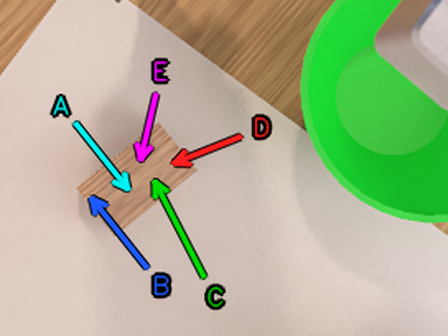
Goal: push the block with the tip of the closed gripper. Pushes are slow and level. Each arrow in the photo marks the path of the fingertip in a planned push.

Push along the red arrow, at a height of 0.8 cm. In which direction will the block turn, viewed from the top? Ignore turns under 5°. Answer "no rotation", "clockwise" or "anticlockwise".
no rotation
